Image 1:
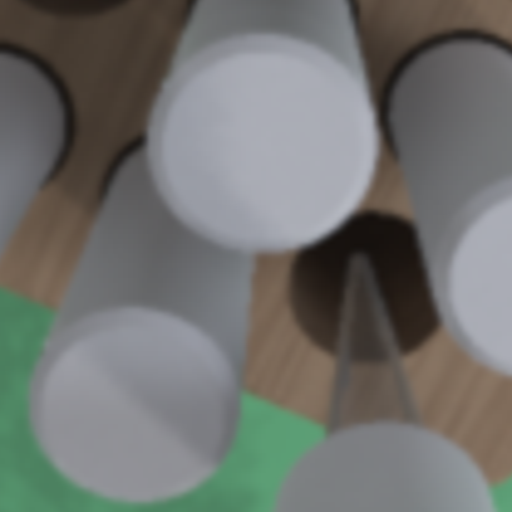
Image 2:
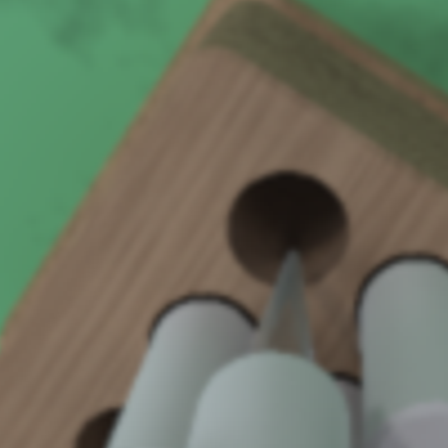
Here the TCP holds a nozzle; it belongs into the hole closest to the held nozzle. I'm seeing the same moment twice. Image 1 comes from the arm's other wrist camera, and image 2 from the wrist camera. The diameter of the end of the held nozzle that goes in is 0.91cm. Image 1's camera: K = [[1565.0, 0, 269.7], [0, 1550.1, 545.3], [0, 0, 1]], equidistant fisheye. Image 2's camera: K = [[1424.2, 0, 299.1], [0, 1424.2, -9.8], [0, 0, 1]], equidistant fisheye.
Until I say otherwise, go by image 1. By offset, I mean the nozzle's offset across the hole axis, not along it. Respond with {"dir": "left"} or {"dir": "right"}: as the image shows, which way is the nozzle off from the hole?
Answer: {"dir": "left"}
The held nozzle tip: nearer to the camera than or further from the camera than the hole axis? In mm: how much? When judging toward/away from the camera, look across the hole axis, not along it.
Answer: nearer, 3.4 mm
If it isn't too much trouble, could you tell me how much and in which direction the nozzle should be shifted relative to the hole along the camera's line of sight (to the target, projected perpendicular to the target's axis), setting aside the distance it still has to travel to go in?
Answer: 3.4 mm away from the camera
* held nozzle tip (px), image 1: [358, 263]
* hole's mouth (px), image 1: [369, 288]
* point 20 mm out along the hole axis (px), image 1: [379, 362]
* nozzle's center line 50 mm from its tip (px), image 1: [380, 486]
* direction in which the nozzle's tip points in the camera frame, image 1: [0.02, -0.47, 0.88]
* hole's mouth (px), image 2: [287, 230]
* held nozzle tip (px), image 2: [293, 258]
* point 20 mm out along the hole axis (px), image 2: [280, 274]
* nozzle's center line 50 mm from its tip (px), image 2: [275, 401]
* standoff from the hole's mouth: 1.6 mm
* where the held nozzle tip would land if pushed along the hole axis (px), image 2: [294, 254]
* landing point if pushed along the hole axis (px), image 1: [358, 258]
